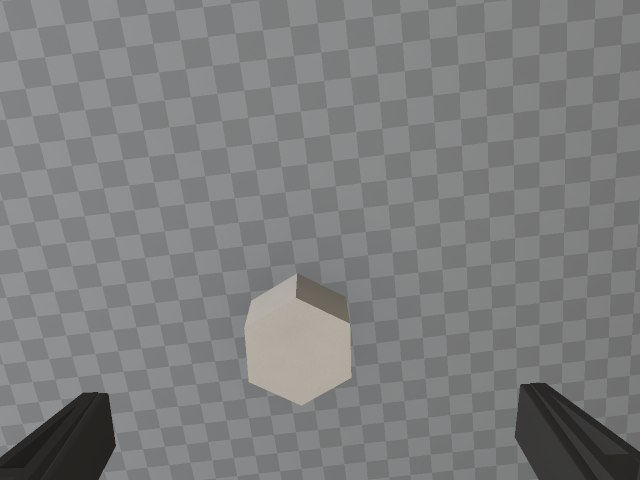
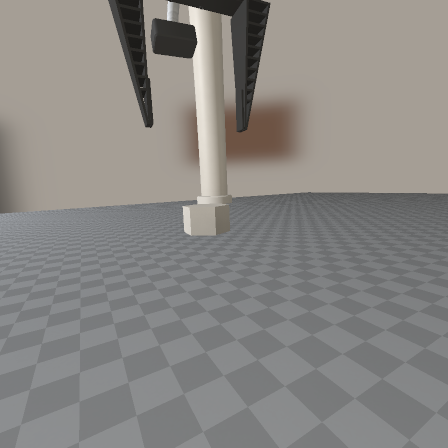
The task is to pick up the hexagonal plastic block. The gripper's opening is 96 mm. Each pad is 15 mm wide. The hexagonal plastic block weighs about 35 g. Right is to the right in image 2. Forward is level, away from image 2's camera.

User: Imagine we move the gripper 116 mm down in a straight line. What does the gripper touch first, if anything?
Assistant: The table
